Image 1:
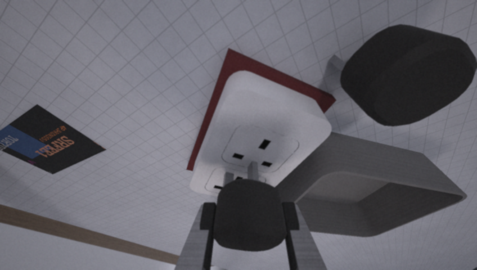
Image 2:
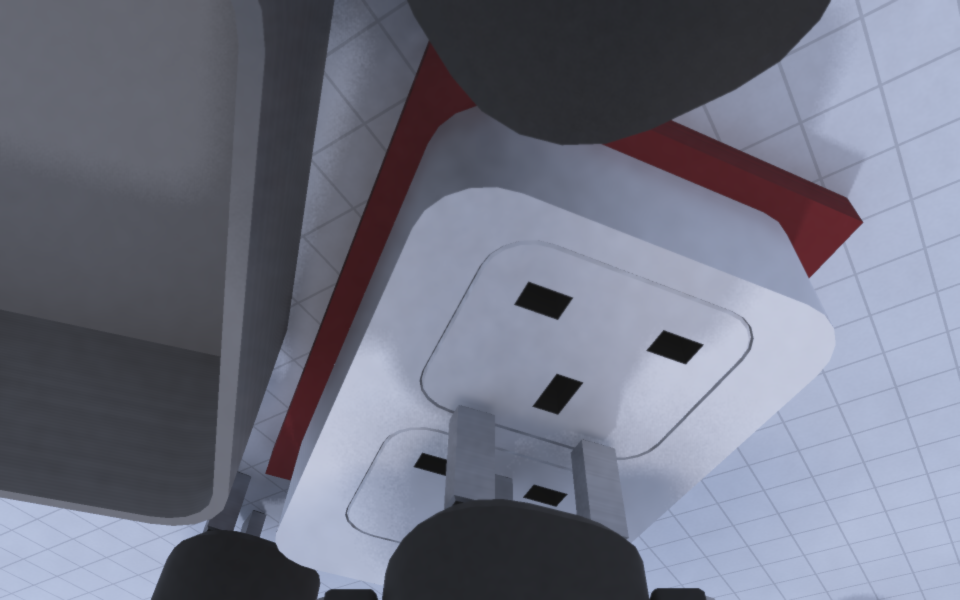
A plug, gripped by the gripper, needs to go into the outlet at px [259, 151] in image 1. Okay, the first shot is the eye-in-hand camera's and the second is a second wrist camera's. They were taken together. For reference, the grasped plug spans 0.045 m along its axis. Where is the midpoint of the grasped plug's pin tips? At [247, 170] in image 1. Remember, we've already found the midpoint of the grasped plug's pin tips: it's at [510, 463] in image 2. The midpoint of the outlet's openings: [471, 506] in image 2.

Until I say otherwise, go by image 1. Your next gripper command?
Shift the plug 9 mm right and 17 mm to the near side. Then push it straight in.
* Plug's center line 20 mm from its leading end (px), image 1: [248, 196]
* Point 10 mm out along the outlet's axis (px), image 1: [260, 164]
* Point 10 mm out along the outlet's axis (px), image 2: [469, 554]
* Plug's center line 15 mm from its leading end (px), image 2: [511, 542]
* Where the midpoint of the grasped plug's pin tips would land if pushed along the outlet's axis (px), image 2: [510, 452]
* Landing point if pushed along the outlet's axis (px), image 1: [247, 167]
